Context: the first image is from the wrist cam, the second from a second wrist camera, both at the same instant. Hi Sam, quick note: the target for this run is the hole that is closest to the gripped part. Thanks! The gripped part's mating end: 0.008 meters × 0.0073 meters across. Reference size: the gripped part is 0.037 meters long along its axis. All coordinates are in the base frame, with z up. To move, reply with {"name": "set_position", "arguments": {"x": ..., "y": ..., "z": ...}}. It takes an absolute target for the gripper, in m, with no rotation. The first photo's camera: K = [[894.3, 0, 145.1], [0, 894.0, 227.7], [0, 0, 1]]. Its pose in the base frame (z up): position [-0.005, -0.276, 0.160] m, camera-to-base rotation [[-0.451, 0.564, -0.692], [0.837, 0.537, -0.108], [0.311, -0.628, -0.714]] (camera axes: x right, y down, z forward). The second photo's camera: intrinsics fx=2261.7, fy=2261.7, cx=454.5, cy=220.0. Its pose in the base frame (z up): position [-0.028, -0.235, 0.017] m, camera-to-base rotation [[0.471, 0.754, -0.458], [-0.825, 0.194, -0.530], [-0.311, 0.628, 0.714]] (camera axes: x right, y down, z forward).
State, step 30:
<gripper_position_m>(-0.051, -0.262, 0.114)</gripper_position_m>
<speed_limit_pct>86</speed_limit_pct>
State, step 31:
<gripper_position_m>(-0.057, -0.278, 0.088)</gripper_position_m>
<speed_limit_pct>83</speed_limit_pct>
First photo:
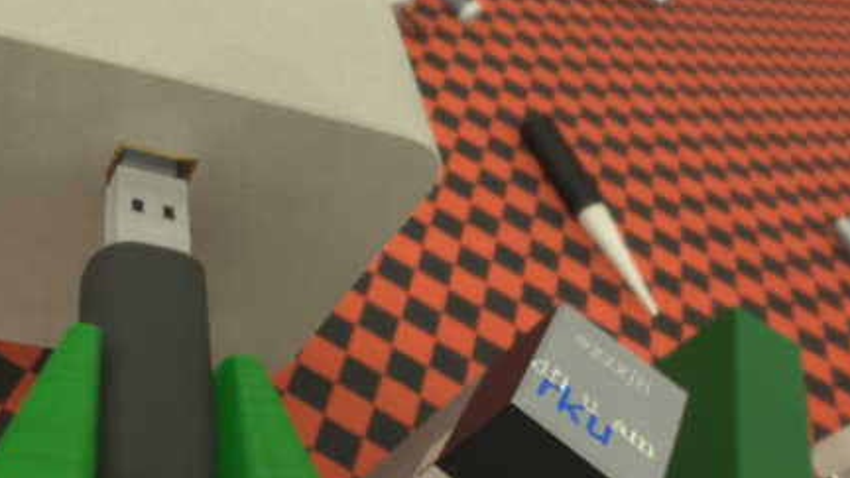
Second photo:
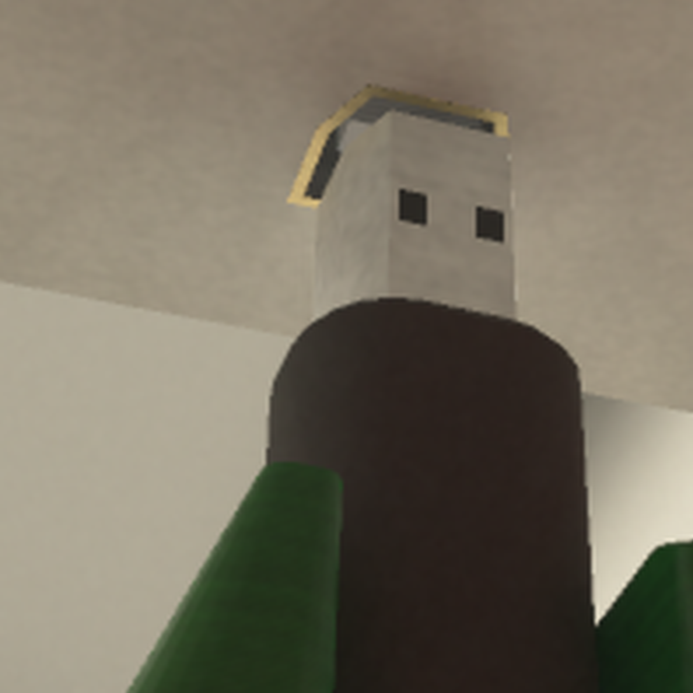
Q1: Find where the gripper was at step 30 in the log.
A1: (-0.051, -0.262, 0.114)

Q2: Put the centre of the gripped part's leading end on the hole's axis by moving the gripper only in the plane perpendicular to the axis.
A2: {"name": "set_position", "arguments": {"x": -0.057, "y": -0.278, "z": 0.089}}

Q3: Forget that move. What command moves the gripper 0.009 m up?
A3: {"name": "set_position", "arguments": {"x": -0.057, "y": -0.278, "z": 0.097}}

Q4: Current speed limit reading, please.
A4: 83%
